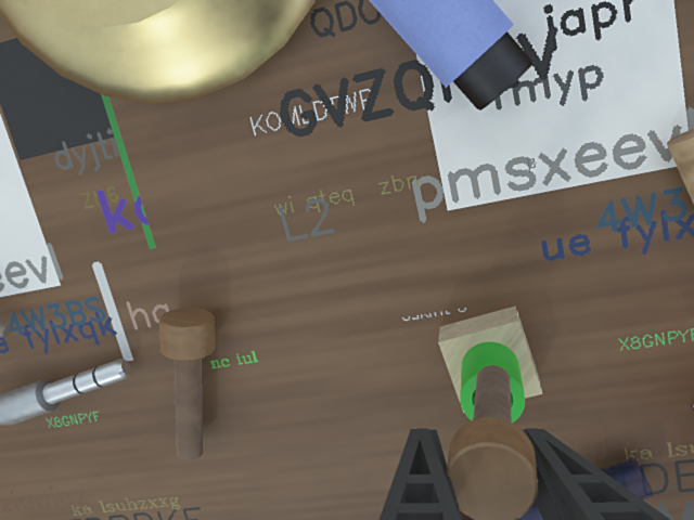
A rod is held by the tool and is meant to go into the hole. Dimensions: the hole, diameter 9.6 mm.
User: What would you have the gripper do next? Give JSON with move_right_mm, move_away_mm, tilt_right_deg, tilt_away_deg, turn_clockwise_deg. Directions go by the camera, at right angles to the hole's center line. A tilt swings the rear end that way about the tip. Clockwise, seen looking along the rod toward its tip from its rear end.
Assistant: {"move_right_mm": -0.5, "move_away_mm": 5.2, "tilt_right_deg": 2, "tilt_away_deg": 3, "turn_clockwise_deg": 0}
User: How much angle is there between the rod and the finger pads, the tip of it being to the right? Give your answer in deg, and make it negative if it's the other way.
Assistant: 14
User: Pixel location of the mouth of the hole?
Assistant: (492, 400)
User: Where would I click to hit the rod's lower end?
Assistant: (493, 380)
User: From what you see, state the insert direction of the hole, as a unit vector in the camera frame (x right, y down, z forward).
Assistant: [0.18, -0.28, 0.94]
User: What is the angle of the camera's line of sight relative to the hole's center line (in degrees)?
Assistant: 28
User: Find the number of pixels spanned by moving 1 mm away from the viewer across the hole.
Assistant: 3.8
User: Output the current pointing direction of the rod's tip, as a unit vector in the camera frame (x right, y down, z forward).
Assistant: [0.22, -0.23, 0.95]
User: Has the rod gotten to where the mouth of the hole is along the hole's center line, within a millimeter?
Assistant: yes
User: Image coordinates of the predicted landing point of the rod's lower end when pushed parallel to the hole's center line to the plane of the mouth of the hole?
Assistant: (493, 379)
